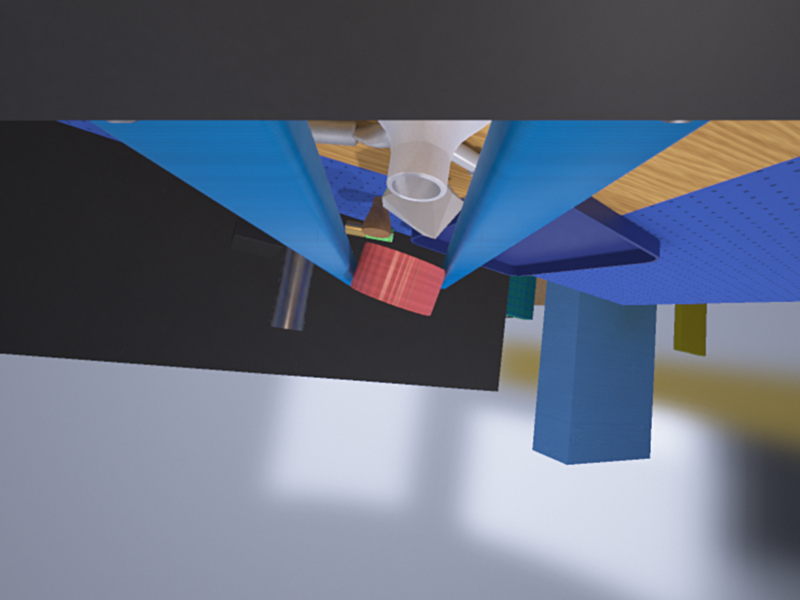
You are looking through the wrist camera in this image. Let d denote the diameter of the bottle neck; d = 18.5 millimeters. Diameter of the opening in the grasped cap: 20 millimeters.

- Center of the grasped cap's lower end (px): (406, 257)
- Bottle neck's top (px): (416, 188)
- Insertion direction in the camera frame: [0.14, -0.98, 0.13]
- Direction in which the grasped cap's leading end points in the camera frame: [0.34, -0.94, -0.05]
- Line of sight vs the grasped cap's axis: 86.3 deg
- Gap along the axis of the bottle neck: 22 mm
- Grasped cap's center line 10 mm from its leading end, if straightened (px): (401, 290)
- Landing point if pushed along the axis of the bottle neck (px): (416, 188)
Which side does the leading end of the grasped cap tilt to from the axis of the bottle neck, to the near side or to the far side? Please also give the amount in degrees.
Near side, 10.5 deg
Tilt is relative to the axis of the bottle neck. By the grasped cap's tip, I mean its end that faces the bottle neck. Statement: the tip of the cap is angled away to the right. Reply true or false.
true
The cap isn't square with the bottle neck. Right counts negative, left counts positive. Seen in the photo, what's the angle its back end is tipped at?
11.7°
